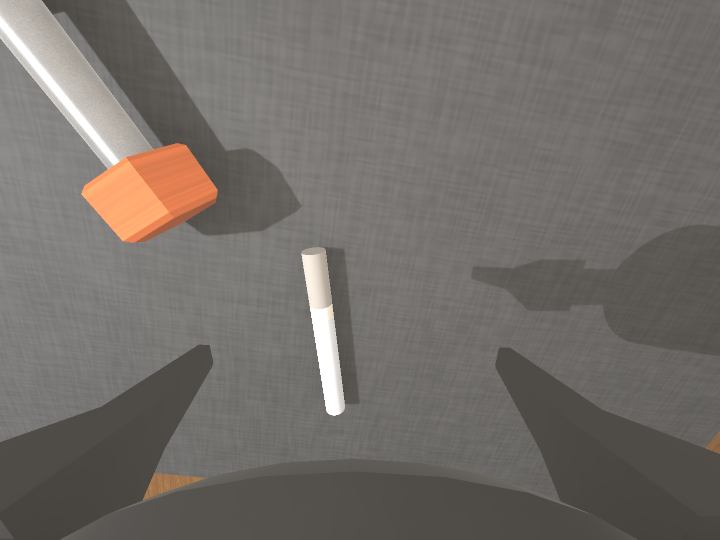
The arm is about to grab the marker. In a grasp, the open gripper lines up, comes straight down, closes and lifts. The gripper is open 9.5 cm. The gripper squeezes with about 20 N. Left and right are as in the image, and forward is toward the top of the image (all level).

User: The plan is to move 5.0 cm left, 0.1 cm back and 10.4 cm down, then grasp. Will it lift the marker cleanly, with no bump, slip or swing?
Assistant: No
